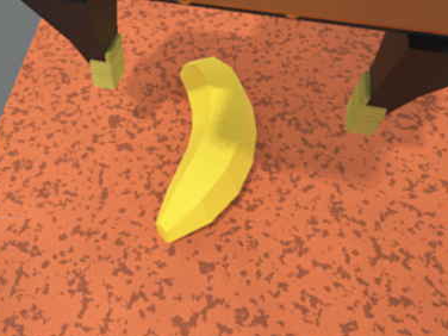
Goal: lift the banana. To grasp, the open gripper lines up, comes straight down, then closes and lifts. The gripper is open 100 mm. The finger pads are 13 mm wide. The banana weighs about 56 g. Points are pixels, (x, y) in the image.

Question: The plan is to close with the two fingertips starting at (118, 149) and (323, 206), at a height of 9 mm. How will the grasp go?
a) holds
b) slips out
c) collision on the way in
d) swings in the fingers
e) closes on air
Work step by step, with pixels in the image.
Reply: Way in: clear.
The fingers overlap it by 18 mm from their tips.
Width at the pads: 31 mm
Once gripped, the pads press on it head-on.
Weight: about 56 g
Center of mass: (213, 131), 26 mm horizontally from the middle of where it's gripped
The pads can hold that.
Answer: a
